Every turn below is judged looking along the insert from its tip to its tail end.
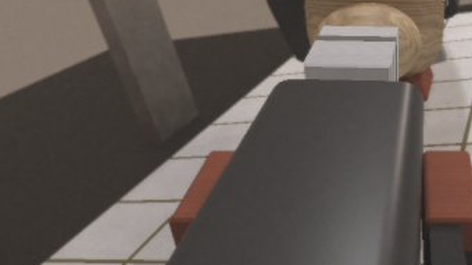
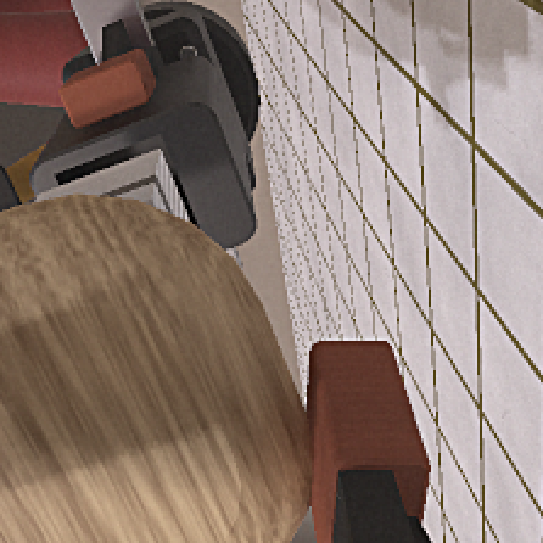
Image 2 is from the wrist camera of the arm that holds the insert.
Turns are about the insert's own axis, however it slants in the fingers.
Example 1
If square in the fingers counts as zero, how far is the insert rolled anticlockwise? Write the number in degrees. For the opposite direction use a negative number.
-21
